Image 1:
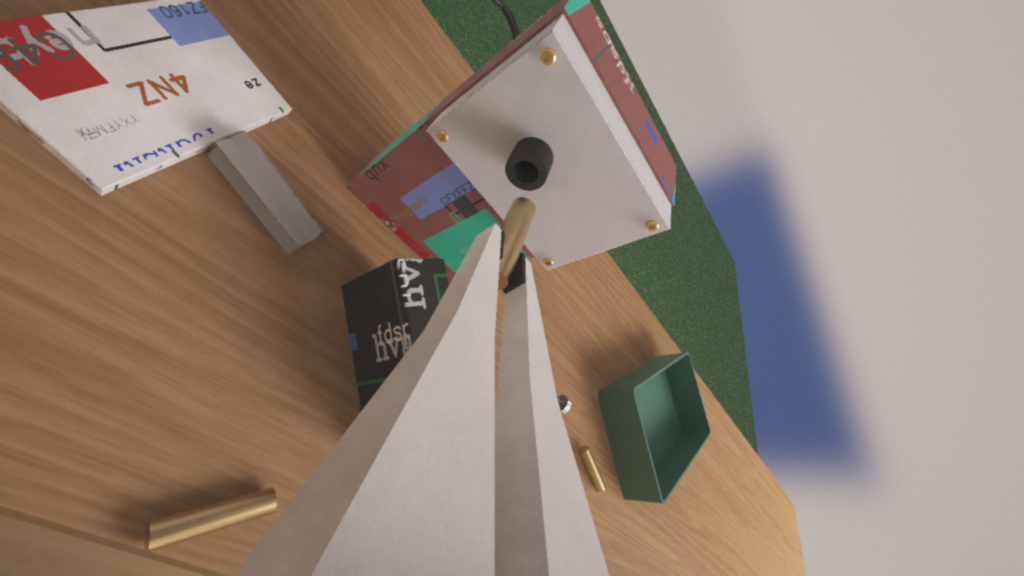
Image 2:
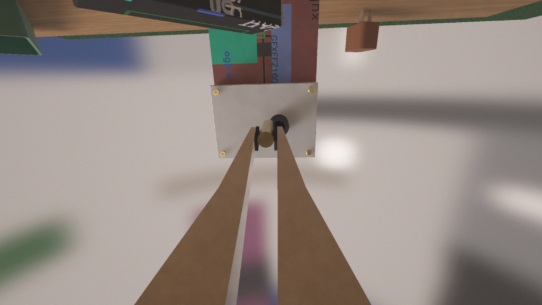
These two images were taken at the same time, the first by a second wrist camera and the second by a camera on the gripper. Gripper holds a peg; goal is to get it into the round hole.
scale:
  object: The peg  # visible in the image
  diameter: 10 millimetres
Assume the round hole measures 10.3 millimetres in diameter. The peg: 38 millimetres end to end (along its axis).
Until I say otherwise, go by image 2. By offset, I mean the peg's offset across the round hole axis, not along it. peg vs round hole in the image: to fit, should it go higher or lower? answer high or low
low
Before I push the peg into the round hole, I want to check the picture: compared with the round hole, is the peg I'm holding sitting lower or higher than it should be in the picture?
higher
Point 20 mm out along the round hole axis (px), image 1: (511, 203)
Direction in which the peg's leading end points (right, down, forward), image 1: [0.28, -0.73, 0.63]
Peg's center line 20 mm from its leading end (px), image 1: (509, 241)
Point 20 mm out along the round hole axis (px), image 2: (278, 132)
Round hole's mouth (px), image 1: (525, 172)
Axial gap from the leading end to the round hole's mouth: 11.2 mm
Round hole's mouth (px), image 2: (278, 126)
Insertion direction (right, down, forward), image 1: [0.28, -0.73, 0.63]
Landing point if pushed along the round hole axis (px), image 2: (269, 123)
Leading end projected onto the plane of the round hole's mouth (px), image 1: (530, 191)
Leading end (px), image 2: (268, 125)
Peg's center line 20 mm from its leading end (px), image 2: (267, 132)
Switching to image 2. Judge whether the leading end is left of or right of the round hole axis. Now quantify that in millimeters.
Left, 8.0 mm
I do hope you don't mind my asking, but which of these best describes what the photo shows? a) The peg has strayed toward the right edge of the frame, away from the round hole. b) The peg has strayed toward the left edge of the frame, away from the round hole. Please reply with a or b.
b
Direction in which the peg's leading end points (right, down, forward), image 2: [0.04, -0.32, 0.95]
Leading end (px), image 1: (523, 207)
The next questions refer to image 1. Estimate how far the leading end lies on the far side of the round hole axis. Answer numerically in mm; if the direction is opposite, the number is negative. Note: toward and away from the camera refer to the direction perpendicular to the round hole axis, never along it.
7.2
